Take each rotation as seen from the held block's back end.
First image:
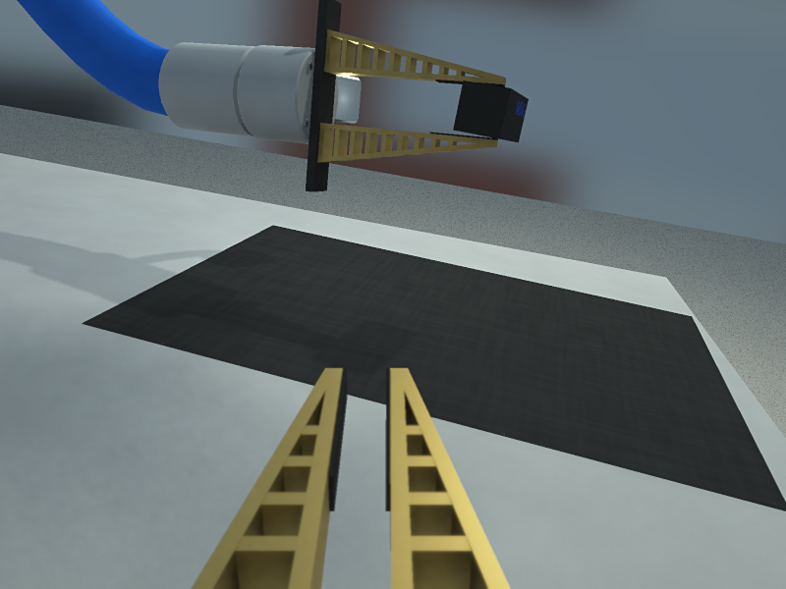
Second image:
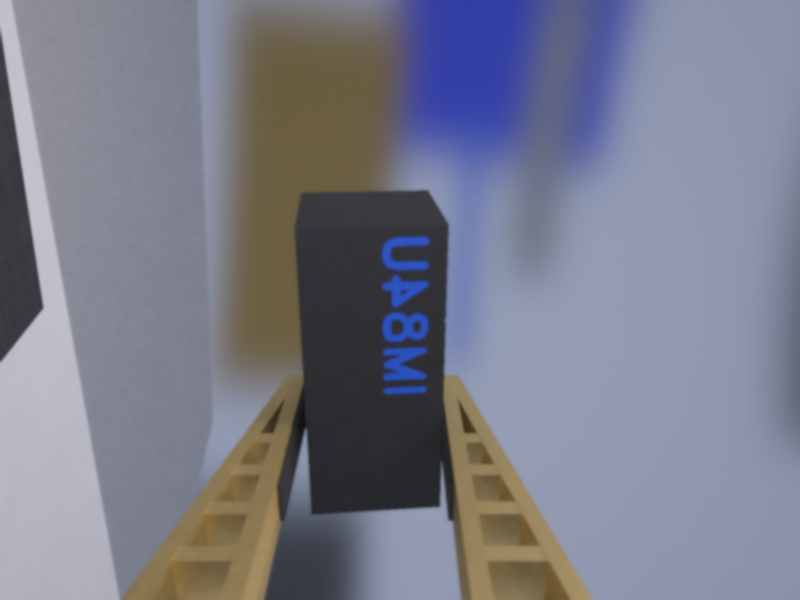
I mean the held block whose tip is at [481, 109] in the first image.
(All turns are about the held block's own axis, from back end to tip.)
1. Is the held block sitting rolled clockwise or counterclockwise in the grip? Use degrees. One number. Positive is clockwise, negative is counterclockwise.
-5
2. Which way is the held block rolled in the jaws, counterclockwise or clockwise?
Counterclockwise
